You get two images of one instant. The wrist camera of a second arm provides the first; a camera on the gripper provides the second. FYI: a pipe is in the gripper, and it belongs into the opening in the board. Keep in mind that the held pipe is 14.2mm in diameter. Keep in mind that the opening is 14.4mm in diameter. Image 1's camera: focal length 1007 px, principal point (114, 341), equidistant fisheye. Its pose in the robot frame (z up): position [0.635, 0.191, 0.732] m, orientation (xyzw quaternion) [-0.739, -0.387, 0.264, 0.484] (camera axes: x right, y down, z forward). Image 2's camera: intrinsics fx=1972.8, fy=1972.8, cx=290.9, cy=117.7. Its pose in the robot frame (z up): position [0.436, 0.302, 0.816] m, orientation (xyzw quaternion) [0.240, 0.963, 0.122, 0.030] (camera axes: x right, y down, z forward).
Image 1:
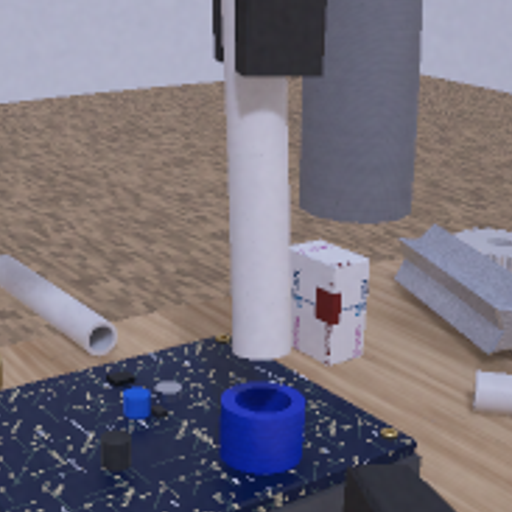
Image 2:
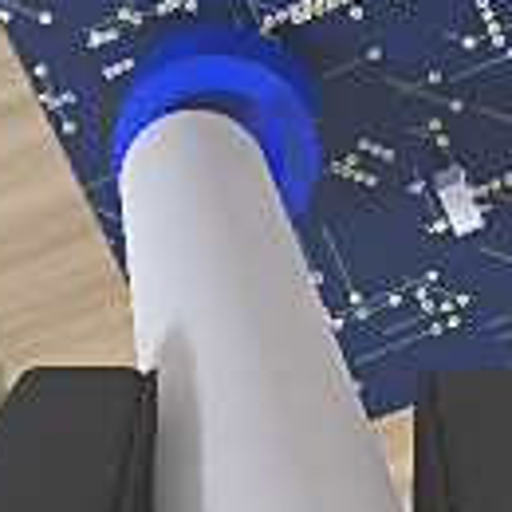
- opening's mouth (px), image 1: (263, 399)
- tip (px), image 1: (261, 350)
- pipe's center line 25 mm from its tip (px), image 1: (260, 250)
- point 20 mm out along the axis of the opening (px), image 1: (266, 326)
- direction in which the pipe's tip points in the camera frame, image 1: [0.05, 0.96, 0.29]
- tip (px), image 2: (194, 181)
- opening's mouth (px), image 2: (215, 156)
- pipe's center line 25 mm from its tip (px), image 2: (212, 257)
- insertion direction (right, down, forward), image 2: [0.00, -0.25, 0.97]
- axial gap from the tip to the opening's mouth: 14.3 mm
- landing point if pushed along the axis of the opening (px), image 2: (200, 142)
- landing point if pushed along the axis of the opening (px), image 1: (259, 402)
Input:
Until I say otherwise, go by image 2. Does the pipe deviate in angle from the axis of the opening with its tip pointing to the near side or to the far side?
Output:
far side
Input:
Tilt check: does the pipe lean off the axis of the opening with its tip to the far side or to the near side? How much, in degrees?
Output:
2 deg to the far side
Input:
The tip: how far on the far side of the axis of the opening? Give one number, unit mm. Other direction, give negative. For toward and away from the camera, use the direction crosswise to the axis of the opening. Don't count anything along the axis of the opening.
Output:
-1.2
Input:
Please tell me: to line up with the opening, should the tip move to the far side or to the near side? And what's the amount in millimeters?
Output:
1.2 mm to the far side
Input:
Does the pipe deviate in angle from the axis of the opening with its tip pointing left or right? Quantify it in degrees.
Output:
6 deg left
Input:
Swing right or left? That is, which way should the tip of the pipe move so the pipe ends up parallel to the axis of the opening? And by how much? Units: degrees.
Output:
6 deg right
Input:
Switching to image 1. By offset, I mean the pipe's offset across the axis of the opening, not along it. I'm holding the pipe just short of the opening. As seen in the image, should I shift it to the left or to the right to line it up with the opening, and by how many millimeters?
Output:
To the right, 1.0 mm
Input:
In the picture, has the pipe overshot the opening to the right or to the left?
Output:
It has overshot to the left.
